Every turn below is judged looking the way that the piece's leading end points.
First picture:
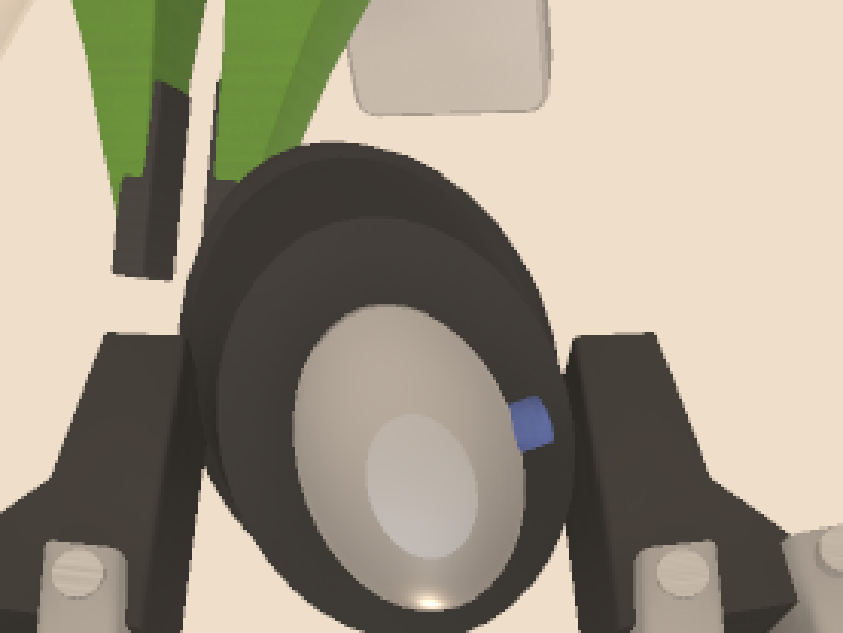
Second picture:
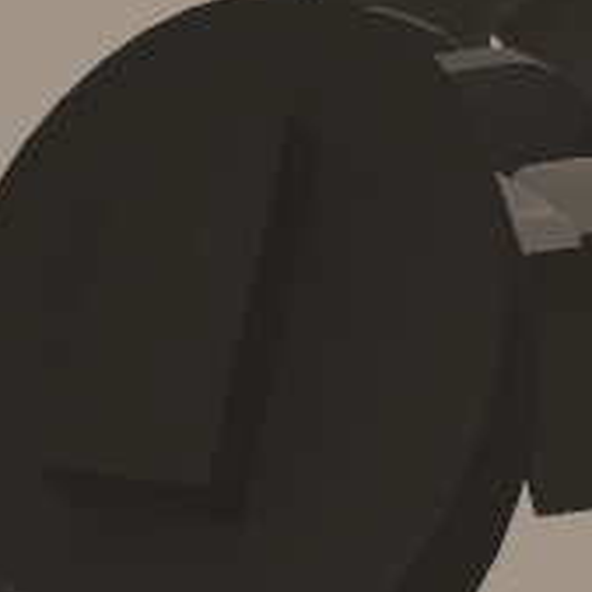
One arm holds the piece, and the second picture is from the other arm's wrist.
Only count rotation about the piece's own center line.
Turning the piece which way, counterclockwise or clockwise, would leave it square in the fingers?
Clockwise
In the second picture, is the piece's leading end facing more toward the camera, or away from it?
Toward
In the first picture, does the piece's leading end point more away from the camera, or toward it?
Away
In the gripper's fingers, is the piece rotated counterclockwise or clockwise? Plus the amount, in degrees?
Counterclockwise, 16.2 degrees
